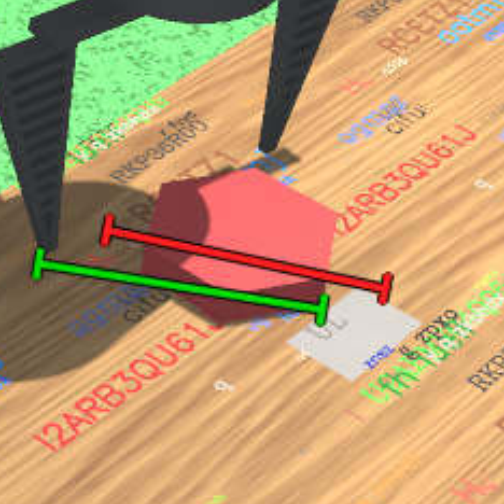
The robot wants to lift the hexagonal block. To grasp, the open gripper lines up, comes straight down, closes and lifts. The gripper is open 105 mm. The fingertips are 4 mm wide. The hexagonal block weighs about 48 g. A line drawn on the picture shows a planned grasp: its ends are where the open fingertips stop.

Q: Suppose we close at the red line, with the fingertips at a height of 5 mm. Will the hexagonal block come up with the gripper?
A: Yes
